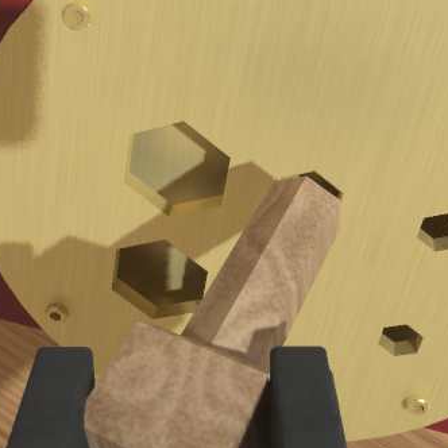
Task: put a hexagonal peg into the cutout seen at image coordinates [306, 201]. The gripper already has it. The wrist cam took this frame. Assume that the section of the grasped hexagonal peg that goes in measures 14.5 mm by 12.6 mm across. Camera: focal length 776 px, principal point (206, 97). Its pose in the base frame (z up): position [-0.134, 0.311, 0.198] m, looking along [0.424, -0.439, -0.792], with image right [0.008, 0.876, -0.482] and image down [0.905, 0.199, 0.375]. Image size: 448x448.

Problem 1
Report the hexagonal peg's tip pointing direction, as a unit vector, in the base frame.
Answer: [-0.25, -0.01, -0.97]
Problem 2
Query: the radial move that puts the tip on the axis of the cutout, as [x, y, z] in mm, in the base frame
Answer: [13.5, -1.0, -0.5]
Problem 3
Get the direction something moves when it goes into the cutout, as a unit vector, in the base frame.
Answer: [-0.06, -0.31, -0.95]
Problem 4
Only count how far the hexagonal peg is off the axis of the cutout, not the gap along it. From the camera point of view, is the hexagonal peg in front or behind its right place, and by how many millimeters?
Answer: In front, 13.6 mm
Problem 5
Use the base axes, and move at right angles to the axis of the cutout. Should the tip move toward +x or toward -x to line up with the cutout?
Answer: +x
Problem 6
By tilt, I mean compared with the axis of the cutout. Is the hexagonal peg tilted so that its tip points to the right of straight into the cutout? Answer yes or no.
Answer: yes
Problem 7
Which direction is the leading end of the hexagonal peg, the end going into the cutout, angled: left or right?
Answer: right
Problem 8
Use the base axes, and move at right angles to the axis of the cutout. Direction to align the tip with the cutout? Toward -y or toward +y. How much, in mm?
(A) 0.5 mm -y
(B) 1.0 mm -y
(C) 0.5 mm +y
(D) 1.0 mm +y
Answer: B
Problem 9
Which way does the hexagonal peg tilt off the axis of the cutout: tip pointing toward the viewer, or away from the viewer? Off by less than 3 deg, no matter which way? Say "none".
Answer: Toward
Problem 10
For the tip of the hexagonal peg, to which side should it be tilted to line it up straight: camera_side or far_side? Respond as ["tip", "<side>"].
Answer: ["tip", "far_side"]
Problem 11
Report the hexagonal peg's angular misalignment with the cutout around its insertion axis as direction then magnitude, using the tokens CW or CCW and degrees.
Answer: CCW 10
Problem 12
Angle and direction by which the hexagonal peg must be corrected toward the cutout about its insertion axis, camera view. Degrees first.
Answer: 10° clockwise
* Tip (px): (306, 204)
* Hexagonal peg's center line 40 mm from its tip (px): (203, 394)
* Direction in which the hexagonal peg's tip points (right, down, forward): [0.46, -0.59, 0.66]
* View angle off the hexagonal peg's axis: 51 deg
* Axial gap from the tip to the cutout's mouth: 19.9 mm
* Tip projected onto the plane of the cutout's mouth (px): (314, 146)
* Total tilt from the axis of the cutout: 21 deg
